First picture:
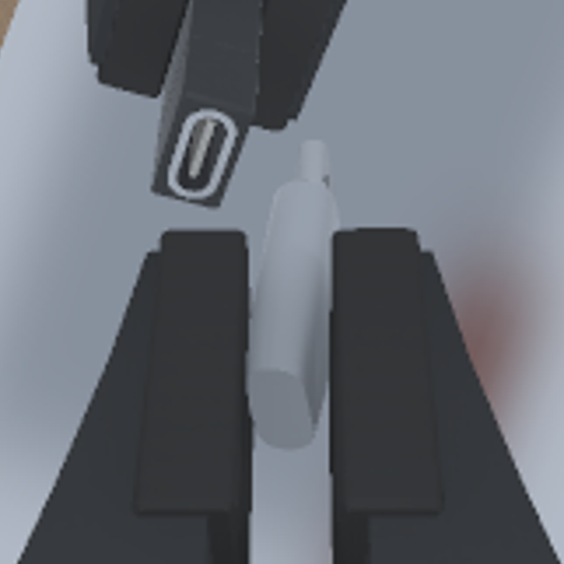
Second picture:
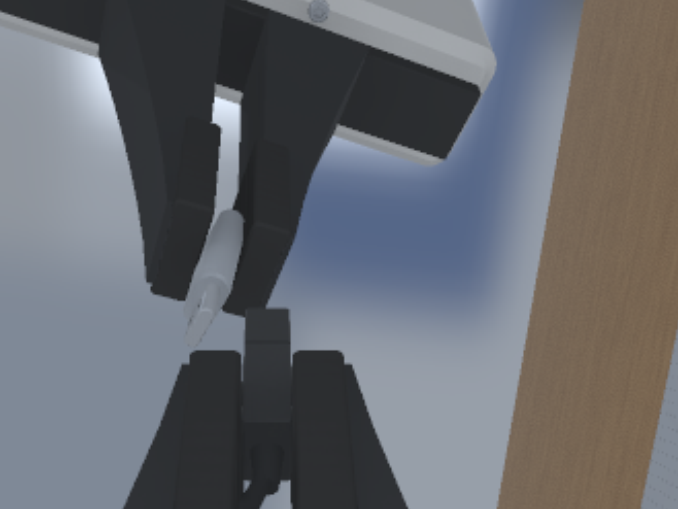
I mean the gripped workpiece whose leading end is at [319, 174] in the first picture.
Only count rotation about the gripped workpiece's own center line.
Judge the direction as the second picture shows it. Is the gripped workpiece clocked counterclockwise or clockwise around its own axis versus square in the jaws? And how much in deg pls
Clockwise, 9°
